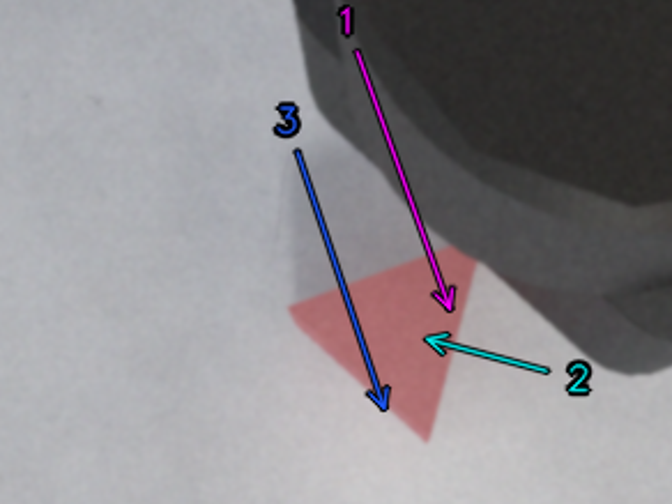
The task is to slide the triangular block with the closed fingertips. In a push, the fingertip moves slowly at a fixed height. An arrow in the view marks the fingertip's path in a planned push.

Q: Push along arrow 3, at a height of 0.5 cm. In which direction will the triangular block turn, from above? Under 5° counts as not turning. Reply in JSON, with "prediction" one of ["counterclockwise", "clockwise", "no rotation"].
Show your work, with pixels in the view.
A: The push goes from (297, 151) to (384, 408).
In the view, it goes mostly down.
The center of mass is at (400, 334). Projected to the push's height, it's at (400, 339).
The push's line passes left of the center of mass.
Pushing down, left of the center of mass, turns it counterclockwise.
Answer: {"prediction": "counterclockwise"}
